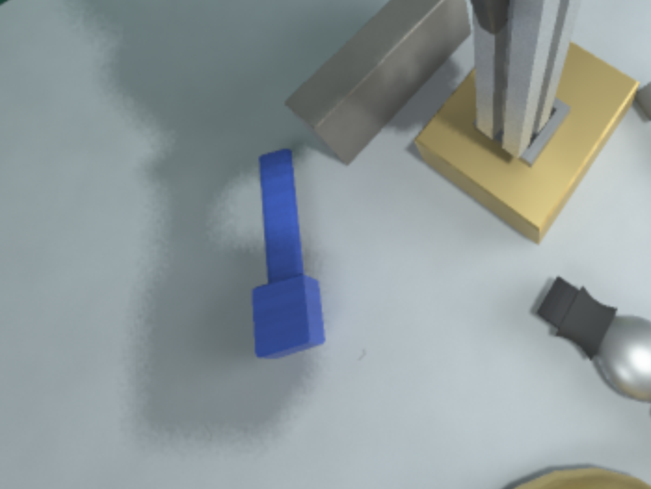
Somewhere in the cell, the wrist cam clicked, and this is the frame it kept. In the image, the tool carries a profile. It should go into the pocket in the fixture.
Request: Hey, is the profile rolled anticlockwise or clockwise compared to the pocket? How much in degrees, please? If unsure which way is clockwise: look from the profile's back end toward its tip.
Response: Clockwise, 2°
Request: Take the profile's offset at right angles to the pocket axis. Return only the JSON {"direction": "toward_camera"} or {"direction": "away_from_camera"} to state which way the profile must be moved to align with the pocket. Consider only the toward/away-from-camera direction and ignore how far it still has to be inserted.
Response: {"direction": "away_from_camera"}
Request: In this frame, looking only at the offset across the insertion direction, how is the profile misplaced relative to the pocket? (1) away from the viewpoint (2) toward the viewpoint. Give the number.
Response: 2
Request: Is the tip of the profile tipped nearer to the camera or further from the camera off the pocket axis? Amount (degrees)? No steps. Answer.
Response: Further, 2°
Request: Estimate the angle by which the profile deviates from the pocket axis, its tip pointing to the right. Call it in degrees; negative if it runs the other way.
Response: -3
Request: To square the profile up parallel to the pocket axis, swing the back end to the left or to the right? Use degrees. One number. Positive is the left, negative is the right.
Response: +3
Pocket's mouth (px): [522, 114]
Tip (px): [513, 124]
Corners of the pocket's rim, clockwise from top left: [516, 82], [557, 109], [528, 149], [486, 120]
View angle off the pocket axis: 21°
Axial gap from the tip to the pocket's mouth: 9 mm
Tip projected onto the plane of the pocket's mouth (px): [513, 131]
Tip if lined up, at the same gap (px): [522, 107]
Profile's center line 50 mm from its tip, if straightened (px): [510, 69]
